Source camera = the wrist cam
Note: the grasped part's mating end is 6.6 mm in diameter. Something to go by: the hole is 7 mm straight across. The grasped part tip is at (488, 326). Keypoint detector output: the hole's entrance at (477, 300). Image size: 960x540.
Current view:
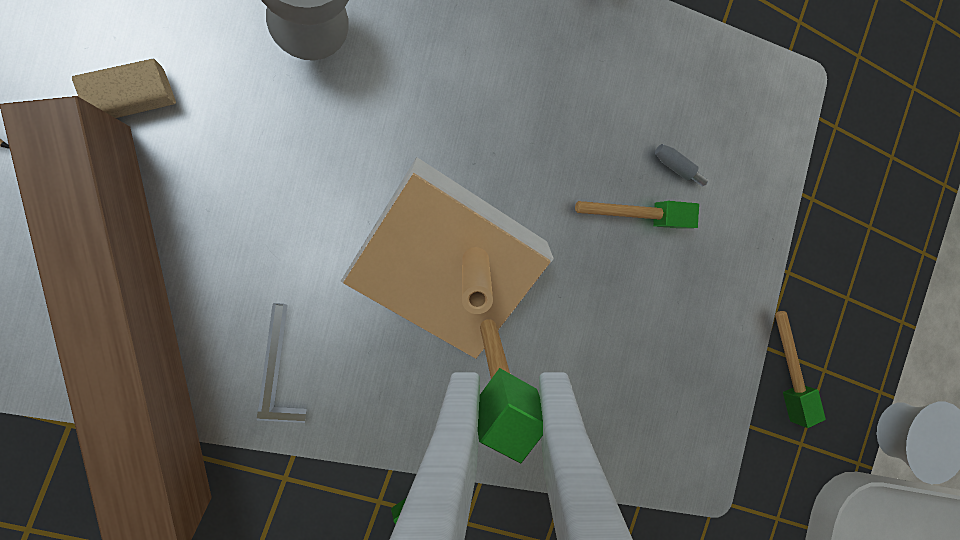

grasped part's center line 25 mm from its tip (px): (495, 355)
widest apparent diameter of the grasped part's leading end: 12 px
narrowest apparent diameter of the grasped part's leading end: 11 px
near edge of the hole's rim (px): (476, 292)
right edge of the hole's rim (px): (485, 299)
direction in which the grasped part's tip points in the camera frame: [-0.10, -0.30, 0.95]
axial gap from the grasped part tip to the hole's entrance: 19.8 mm
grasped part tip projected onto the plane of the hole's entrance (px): (486, 303)
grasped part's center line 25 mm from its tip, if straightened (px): (490, 359)

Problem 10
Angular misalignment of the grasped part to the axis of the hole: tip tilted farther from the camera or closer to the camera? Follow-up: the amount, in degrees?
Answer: 4° farther

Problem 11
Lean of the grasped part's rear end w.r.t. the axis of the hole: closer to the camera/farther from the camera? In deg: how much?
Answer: 4° closer

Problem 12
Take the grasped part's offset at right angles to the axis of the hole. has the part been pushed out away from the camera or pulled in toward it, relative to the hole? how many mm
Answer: pushed out away from the camera, 2.0 mm

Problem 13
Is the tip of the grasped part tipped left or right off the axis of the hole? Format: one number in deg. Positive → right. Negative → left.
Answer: -4

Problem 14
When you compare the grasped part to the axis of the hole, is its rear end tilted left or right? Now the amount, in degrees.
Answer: 4° right
